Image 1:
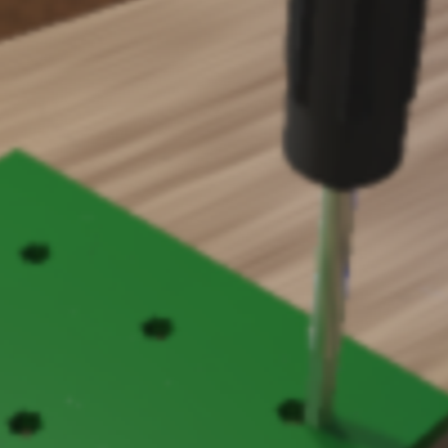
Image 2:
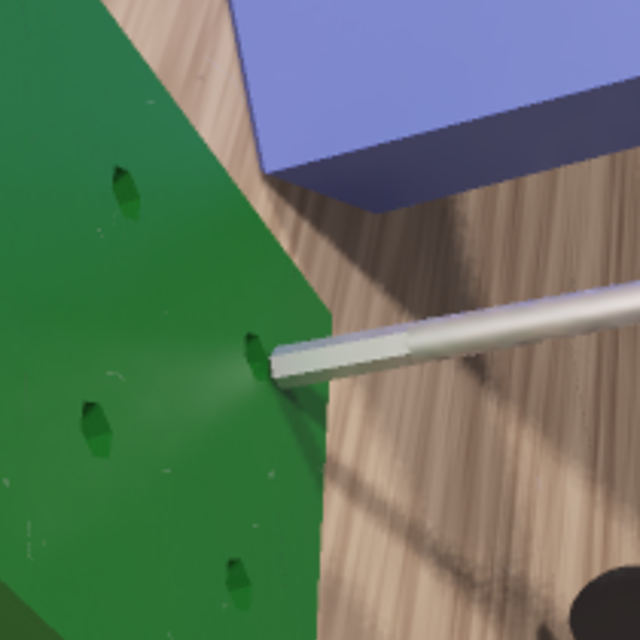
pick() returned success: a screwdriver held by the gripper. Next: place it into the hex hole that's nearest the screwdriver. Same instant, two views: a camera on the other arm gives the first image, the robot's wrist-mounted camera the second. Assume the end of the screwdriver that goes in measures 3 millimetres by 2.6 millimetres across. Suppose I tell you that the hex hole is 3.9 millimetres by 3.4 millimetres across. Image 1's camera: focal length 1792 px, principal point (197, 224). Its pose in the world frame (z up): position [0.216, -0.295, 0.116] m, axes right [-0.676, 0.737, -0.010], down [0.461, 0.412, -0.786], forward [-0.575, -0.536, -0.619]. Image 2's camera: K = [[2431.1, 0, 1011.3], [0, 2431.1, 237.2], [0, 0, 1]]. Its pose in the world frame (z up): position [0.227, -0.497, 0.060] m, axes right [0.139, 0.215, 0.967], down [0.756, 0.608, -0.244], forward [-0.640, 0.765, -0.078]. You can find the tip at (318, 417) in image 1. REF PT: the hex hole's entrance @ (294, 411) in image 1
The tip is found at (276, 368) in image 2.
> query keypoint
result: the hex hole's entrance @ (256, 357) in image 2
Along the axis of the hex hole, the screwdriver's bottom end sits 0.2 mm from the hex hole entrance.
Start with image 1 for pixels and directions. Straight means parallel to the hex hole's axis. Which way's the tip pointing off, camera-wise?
Away from the camera.
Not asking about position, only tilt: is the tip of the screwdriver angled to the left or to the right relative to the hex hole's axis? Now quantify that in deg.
left, 2°
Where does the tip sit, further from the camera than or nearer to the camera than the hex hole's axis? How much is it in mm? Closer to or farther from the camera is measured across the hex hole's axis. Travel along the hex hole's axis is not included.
nearer, 1.0 mm
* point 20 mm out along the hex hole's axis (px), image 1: (299, 252)
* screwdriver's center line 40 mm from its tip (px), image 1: (348, 90)
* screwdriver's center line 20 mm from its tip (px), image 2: (553, 318)
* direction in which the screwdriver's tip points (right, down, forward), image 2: [-0.98, 0.18, 0.05]
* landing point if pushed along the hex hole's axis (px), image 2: (272, 369)
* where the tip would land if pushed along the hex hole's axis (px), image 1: (318, 419)
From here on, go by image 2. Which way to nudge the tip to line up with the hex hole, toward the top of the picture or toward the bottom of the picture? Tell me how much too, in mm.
up, 1.1 mm
